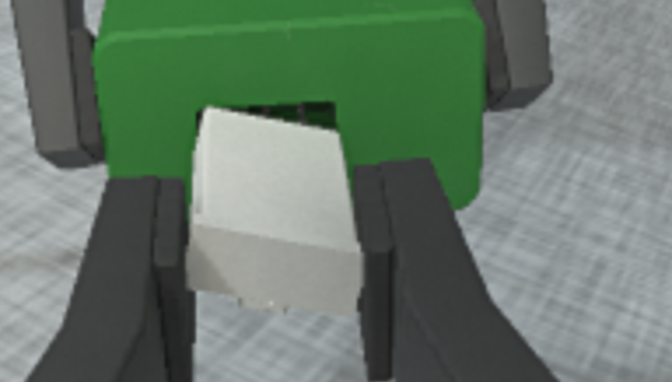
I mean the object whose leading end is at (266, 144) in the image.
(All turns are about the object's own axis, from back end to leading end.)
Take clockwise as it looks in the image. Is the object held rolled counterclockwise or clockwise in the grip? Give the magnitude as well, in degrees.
Clockwise, 16°

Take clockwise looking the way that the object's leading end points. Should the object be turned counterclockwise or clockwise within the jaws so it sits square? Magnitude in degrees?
Counterclockwise, 16°
